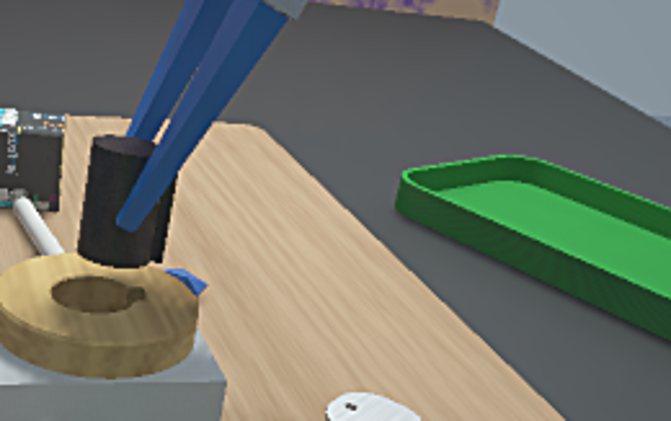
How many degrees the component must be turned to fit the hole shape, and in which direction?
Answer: 6° counterclockwise
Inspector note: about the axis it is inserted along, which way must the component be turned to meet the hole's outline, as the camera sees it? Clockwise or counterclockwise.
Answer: counterclockwise
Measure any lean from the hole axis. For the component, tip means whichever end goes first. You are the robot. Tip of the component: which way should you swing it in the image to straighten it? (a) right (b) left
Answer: a
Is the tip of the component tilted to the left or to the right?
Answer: The tip is tilted to the left.
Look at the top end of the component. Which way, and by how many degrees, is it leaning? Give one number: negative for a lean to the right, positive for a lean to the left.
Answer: -3°
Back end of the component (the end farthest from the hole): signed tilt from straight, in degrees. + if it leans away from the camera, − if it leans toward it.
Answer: 4°
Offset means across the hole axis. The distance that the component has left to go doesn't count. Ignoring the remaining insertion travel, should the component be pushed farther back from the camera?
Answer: No.
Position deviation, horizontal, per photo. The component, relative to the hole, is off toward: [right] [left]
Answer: Right
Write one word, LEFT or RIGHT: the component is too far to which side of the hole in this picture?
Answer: RIGHT
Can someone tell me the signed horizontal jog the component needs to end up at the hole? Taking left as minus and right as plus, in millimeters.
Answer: -4.7 mm
